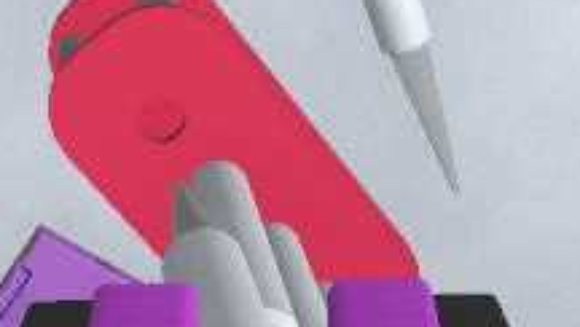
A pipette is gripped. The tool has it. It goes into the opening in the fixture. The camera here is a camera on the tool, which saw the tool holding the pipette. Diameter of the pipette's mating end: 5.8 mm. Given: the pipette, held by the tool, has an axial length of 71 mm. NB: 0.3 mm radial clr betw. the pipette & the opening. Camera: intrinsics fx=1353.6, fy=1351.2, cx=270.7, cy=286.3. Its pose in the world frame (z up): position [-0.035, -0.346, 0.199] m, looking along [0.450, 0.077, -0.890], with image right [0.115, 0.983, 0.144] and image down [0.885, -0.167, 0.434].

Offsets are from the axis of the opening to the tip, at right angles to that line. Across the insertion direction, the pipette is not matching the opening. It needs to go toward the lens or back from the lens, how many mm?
Back from the lens, 2 mm.
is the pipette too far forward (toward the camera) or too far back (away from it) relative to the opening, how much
too far forward, 2 mm
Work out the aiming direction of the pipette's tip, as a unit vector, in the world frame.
[0.08, -0.02, -1.00]
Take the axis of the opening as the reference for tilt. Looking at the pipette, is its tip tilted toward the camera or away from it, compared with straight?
away
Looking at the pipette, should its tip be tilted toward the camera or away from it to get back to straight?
toward
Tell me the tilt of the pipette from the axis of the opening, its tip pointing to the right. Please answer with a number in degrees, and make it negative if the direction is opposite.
-1
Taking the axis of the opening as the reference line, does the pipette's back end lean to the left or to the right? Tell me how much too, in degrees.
1 degree right
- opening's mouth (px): x=161, y=120
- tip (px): x=178, y=184
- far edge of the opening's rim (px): x=166, y=142
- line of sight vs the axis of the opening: 19 degrees
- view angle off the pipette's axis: 18 degrees
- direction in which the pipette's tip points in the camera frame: [-0.15, -0.36, 0.92]
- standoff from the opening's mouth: 28 mm
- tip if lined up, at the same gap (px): x=180, y=202
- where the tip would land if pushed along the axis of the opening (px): x=160, y=104
